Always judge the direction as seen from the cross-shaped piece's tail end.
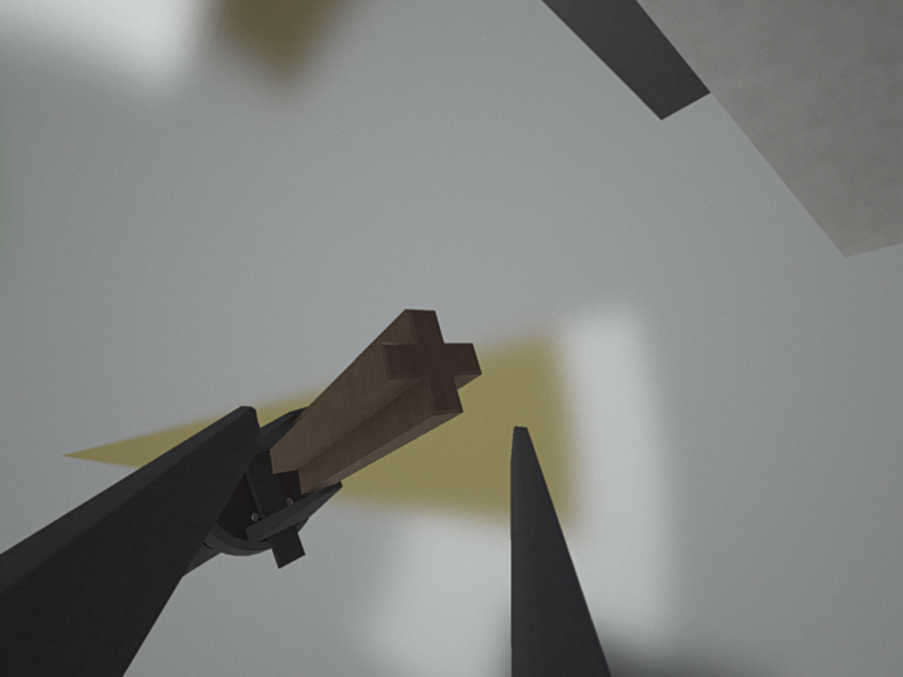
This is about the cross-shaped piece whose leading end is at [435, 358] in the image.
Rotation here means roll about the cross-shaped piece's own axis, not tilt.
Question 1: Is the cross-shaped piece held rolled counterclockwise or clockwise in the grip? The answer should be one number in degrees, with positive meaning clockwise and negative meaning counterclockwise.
-12
